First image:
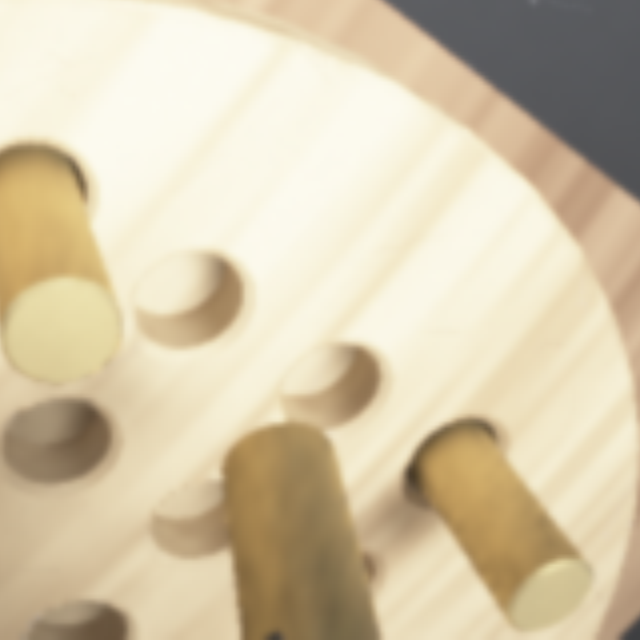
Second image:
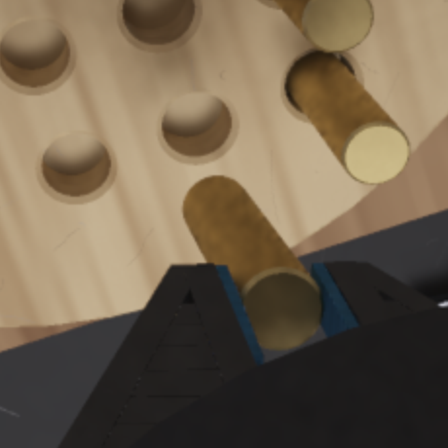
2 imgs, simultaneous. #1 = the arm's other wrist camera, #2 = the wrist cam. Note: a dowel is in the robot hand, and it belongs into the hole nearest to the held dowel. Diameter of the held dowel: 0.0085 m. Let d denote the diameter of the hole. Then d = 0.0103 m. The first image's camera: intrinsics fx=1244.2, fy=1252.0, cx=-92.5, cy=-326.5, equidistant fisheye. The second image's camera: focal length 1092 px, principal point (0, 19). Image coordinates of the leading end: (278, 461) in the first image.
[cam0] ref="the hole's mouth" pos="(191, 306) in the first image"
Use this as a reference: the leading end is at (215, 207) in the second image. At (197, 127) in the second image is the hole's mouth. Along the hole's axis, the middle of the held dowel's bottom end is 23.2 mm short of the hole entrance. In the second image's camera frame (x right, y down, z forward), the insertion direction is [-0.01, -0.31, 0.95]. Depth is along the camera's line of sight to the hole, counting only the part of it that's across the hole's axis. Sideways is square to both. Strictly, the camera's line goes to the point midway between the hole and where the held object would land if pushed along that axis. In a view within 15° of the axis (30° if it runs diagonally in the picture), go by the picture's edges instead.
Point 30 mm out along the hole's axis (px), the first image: (283, 503)
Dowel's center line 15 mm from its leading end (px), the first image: (304, 603)
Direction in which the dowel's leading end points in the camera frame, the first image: [0.13, -0.09, 0.99]
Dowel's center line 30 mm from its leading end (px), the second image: (278, 305)
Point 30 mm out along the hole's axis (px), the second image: (244, 229)
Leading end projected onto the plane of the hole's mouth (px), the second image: (183, 131)
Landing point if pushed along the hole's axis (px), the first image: (208, 317)

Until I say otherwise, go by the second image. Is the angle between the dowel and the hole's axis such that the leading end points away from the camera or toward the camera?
Away

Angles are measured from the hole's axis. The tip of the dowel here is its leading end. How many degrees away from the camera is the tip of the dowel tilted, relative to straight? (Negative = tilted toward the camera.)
9°

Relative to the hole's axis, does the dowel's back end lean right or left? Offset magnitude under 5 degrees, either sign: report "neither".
neither

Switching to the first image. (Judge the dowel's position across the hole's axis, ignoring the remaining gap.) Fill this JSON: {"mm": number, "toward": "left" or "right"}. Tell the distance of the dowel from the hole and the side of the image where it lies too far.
{"mm": 0.9, "toward": "right"}

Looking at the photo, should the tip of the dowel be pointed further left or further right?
It should be pointed further left.

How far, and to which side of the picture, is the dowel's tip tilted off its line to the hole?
9° to the right
